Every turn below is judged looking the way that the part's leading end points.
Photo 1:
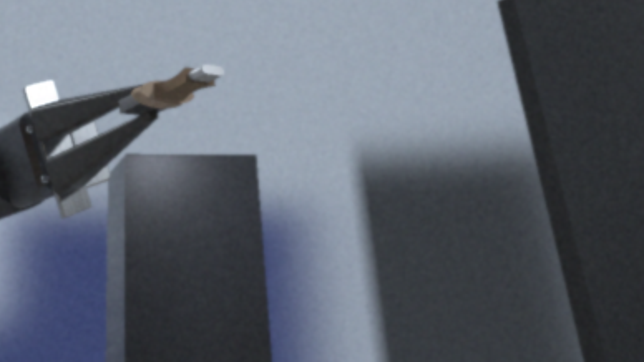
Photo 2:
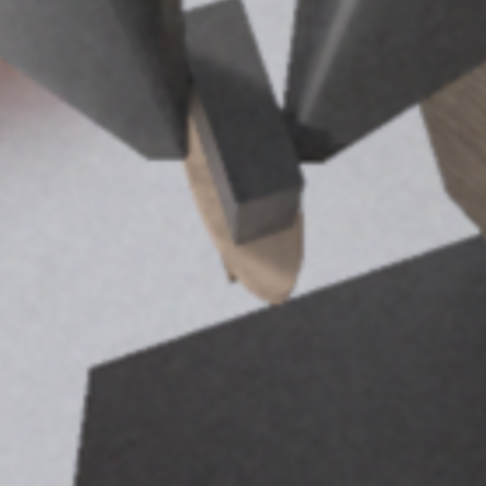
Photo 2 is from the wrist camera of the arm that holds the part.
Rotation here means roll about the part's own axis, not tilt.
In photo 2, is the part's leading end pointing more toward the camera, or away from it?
away

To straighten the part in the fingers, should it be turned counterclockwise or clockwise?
clockwise

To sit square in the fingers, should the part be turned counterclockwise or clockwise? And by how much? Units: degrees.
20 degrees clockwise
